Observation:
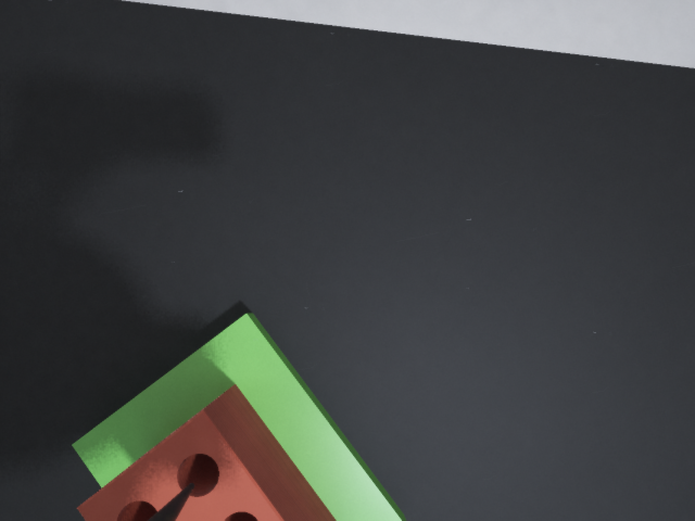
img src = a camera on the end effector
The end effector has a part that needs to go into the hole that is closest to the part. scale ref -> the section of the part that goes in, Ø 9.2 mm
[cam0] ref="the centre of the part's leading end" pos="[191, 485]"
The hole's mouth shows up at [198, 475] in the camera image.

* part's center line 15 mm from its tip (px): [173, 507]
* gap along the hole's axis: 7 mm
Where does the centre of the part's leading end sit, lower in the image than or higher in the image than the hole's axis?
lower
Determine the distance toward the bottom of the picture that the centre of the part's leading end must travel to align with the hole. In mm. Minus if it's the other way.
-1
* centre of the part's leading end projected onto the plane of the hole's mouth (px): [197, 477]
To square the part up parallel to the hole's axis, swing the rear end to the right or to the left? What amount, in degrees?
right, 1°
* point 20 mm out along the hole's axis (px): [177, 502]
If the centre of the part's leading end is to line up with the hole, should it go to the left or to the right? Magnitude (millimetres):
0 mm
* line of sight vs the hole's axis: 23°
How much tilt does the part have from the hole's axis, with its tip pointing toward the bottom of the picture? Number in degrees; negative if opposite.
0
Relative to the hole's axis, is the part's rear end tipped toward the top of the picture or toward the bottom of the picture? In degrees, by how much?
0°
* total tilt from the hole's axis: 1°
